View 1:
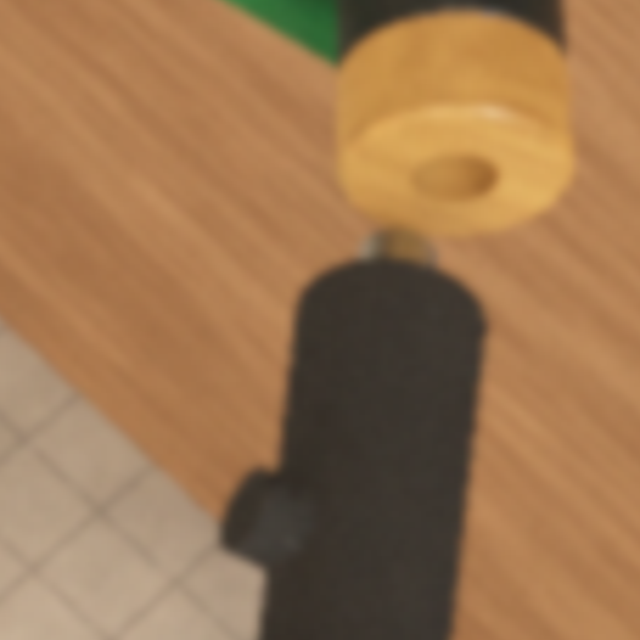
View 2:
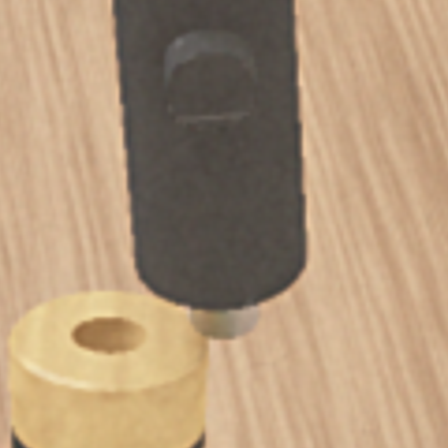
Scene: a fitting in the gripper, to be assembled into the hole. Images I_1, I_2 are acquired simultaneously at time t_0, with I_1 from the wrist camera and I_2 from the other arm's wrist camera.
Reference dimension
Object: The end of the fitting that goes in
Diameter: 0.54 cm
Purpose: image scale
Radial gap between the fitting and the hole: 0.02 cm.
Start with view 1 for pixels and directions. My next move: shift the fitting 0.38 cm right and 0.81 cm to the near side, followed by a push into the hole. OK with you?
No. Swing the fitting's rear end 6° right and 12° to the far side, pivoting on its tip. Then make that move, and slide it straight in.
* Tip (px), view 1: [398, 253]
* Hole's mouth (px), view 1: [454, 178]
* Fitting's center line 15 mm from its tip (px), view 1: [378, 429]
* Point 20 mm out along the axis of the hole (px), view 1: [462, 460]
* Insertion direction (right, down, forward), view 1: [0.00, -0.94, 0.33]
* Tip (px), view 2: [224, 318]
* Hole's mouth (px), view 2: [109, 334]
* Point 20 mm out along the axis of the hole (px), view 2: [113, 84]
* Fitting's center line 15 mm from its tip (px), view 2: [213, 155]
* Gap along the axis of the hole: 0.07 cm
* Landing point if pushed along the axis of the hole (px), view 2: [224, 326]
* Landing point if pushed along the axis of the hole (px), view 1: [398, 244]
